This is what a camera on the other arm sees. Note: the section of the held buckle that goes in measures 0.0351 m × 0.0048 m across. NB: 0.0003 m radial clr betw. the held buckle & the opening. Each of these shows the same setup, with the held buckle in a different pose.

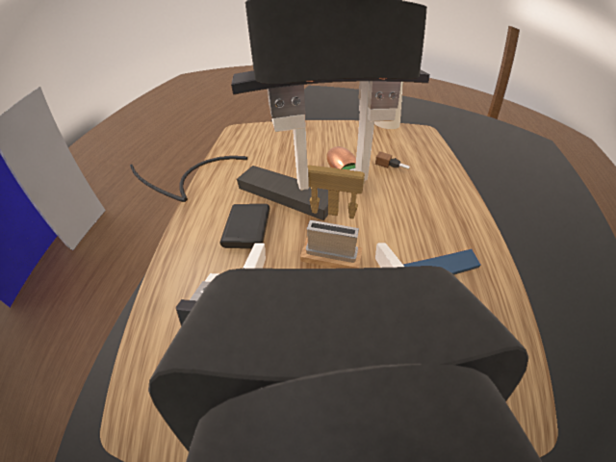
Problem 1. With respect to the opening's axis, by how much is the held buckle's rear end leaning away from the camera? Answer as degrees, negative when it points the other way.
0
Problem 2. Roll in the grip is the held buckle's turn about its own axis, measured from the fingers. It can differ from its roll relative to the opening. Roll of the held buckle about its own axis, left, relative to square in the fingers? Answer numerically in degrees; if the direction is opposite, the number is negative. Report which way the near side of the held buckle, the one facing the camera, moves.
27
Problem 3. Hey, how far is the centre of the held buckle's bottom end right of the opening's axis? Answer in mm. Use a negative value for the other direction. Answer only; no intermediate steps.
-0.2
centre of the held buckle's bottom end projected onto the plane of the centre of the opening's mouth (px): (332, 228)
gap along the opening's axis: 16.5 mm

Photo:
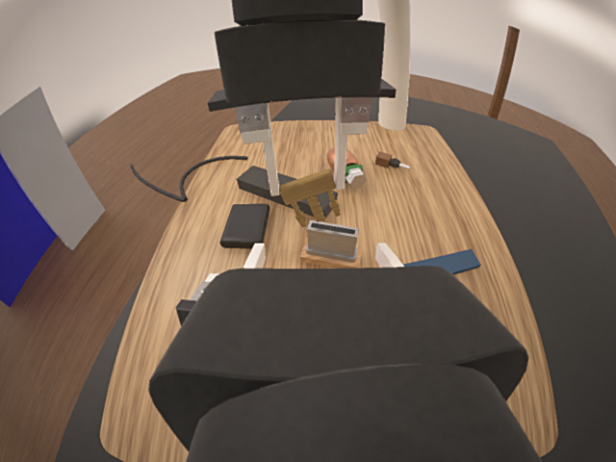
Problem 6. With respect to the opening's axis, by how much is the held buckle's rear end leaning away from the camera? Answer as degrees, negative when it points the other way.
5
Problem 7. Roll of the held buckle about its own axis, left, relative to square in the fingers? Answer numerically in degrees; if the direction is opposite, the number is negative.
1
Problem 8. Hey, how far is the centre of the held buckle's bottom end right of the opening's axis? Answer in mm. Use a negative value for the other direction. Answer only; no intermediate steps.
-9.8
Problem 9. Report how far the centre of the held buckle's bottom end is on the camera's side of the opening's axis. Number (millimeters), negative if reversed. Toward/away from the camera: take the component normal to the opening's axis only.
-3.4
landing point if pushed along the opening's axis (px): (320, 225)
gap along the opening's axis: 6.1 mm

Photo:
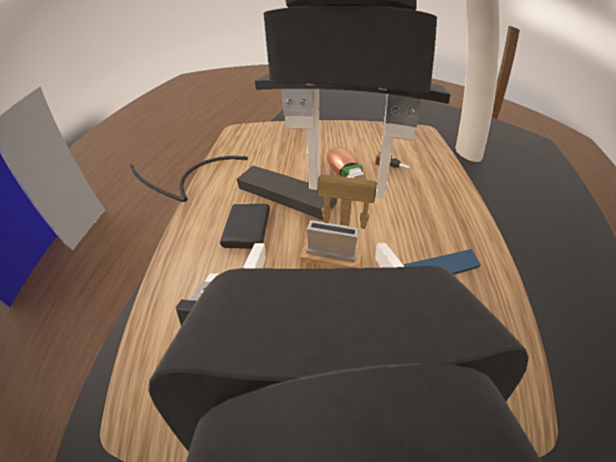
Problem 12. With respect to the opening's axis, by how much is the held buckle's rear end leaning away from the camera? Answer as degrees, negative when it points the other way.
5
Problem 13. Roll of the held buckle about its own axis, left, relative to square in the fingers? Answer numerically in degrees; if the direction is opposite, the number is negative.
0
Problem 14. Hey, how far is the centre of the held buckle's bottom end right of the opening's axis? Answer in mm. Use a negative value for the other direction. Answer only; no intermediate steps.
8.9
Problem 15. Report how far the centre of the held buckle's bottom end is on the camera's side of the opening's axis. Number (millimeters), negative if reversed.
4.0
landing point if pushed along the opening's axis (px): (343, 233)
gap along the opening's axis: 10.6 mm

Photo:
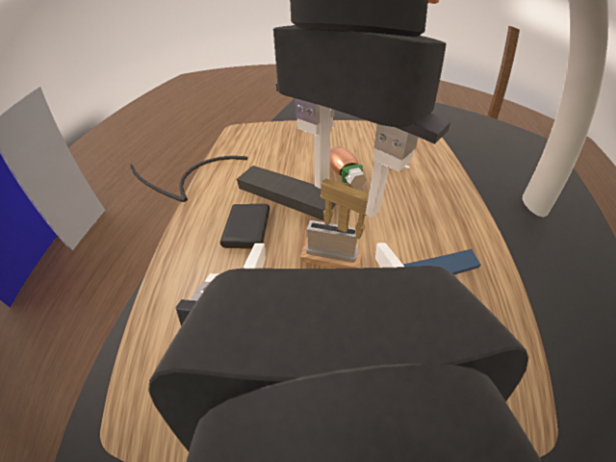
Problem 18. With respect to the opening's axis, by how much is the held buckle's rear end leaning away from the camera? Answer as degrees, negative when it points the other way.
5
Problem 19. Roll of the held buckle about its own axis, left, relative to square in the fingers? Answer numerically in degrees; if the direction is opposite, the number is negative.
-8
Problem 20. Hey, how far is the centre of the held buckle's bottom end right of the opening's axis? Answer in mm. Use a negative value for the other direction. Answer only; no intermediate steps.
7.8
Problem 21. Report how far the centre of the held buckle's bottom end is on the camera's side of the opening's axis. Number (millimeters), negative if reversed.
1.2
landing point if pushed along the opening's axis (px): (342, 230)
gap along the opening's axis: 0.8 mm

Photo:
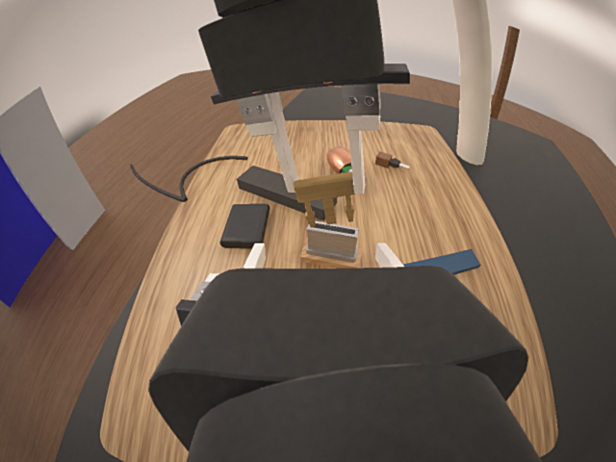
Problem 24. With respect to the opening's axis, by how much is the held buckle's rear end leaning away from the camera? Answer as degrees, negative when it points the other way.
2
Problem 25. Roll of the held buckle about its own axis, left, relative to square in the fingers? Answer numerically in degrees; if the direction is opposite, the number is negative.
-16
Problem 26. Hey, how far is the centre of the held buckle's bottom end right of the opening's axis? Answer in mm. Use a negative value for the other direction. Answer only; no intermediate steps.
-1.3
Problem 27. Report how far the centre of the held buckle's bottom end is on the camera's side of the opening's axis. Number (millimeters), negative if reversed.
7.8
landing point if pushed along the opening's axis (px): (331, 235)
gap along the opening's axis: 15.2 mm

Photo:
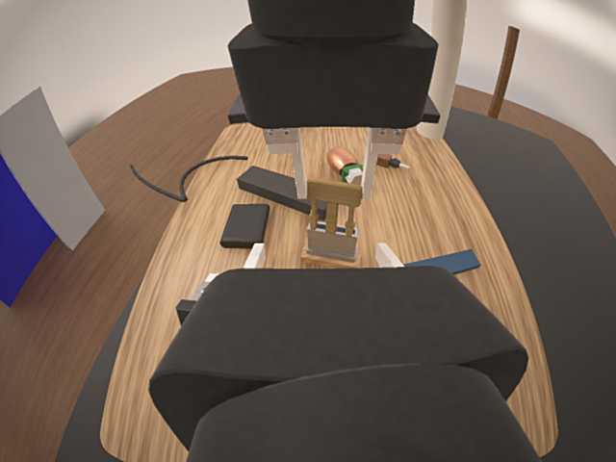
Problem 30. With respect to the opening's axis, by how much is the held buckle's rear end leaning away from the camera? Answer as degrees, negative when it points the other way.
21
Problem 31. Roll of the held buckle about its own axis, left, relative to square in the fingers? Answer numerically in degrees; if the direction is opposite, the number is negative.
19
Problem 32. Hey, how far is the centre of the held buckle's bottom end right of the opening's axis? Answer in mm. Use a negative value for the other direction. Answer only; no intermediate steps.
-1.5
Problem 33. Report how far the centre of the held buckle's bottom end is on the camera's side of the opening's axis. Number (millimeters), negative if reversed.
10.8
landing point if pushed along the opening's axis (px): (330, 238)
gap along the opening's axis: 7.1 mm

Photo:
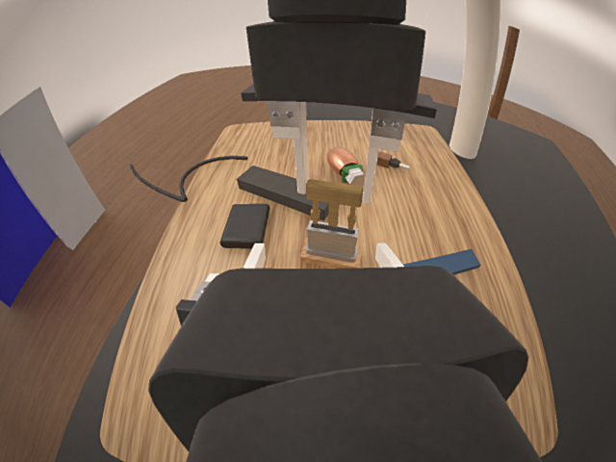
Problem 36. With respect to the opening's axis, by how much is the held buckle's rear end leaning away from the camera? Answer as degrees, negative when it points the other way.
0
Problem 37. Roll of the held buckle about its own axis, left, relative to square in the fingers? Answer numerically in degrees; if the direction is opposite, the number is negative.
0
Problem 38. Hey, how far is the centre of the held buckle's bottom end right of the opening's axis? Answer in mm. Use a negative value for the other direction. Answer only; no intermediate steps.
0.0
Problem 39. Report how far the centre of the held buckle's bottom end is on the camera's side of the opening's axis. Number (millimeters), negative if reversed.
0.0
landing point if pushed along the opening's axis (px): (333, 228)
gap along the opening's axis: 4.5 mm

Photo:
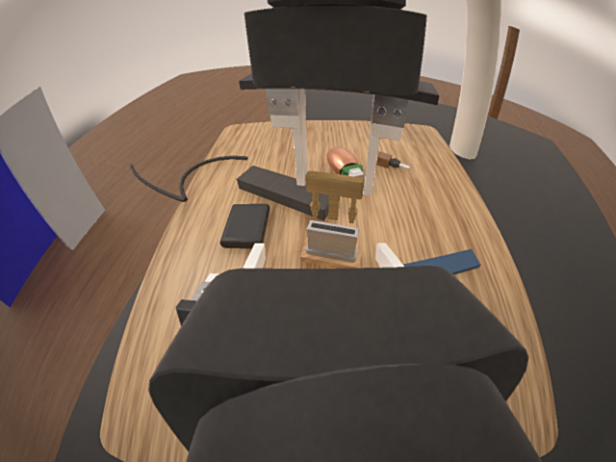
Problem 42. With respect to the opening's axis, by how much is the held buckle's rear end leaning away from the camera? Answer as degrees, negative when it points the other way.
0
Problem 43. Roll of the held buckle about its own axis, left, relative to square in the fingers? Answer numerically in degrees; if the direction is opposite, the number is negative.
0
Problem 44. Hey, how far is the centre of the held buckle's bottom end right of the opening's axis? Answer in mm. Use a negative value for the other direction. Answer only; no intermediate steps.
0.0
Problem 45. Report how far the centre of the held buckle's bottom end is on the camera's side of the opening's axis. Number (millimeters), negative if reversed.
0.0
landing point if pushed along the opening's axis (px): (333, 228)
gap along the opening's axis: 11.8 mm
